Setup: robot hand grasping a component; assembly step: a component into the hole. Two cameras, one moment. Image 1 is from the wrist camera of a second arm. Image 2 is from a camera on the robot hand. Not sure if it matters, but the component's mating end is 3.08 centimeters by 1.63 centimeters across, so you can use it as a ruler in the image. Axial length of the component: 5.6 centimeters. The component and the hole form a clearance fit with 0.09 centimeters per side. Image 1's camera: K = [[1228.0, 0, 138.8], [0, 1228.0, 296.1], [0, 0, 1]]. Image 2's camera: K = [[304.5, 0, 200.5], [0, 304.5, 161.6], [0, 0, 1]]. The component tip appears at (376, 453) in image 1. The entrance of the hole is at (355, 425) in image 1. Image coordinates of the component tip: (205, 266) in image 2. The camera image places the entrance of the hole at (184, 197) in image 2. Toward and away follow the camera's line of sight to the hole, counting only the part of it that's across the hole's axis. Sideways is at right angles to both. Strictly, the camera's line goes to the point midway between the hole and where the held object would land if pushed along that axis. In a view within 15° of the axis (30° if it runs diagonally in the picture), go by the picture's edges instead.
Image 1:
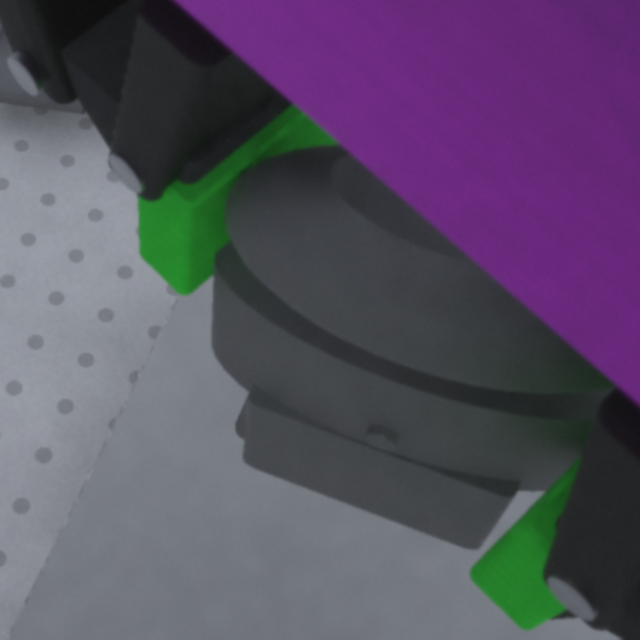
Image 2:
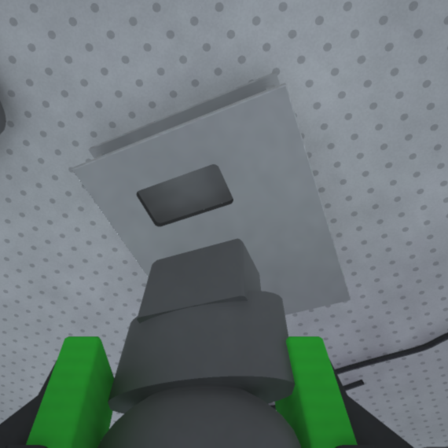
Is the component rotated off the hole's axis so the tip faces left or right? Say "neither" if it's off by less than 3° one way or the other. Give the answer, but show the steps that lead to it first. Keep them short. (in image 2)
Tip at (205, 266)
30 mm back along its center line: (196, 368)
If it were straight, that would be at (202, 365)
The difference has a component of 5.1 px left
At about 4.29 px/mm, that's 5.1 / 4.29 = 1.2 mm
Its back end leans asin(1.2 / 30) = 2° that way, so its tip points right
Final answer: neither

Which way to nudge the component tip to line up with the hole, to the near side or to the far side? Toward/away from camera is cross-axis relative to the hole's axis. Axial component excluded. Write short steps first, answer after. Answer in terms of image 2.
Image 2: tip at (205, 266), hole at (184, 197)
Image 1: tip at (376, 453), hole at (355, 425)
Let g be the gap along the axis, d the offset away from image 2's camera, and s the offset to the right in image 2
s ≈ 9.0 mm
In image 2 it looks 20.6 mm out along the axis: 0.57 g + 0.82 d - 0.06 s = 20.6
In image 1 it looks -2.1 mm out along the axis: 0.44 g - 0.81 d - 0.38 s = -2.1
Solving: g = 22.1 mm, d = 10.4 mm
Final answer: near side

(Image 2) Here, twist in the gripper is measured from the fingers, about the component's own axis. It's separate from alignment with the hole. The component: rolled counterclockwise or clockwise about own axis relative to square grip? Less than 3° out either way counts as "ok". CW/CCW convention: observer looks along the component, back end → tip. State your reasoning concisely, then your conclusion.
Across its tip, its midline runs from (165, 276) to (248, 255)
Square in the fingers, that would run from (160, 263) to (251, 269)
So it's rolled about 25° counterclockwise
Final answer: counterclockwise

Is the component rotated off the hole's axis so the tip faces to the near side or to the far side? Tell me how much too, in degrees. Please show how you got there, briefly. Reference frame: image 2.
If it were straight, the component would be seen about 47° from end-on
It's seen about 49° from end-on
Its back end leans 49 - 47 = 2° to the far side, so its tip points to the near side
Final answer: 2° to the near side

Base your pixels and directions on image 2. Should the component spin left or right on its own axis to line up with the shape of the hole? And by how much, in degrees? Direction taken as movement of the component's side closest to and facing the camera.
1° right

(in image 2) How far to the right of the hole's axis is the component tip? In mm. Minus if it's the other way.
9.0

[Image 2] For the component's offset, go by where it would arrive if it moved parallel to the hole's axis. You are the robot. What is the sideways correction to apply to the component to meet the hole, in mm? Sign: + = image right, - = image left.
-9.0 mm
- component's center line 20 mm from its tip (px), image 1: (399, 386)
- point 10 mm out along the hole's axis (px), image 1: (368, 397)
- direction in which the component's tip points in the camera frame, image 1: [0.03, 0.49, 0.87]
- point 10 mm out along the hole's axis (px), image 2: (182, 214)
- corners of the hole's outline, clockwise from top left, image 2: (134, 192), (216, 162), (235, 202), (156, 228)
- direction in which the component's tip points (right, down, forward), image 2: [0.08, -0.51, 0.86]
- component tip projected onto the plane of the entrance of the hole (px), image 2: (206, 221)
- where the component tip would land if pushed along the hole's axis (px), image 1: (345, 512)
